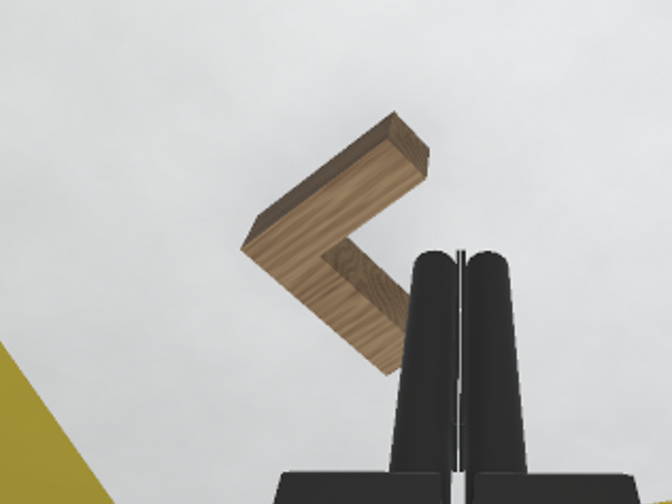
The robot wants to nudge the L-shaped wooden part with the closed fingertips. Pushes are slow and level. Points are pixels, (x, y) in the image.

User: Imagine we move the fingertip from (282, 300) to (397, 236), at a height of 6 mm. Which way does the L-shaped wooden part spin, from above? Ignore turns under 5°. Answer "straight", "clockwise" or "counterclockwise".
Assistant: counterclockwise

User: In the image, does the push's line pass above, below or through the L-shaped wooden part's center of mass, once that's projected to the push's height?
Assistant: Below it

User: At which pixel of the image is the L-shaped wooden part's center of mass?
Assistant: (347, 245)

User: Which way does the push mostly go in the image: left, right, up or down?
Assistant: right
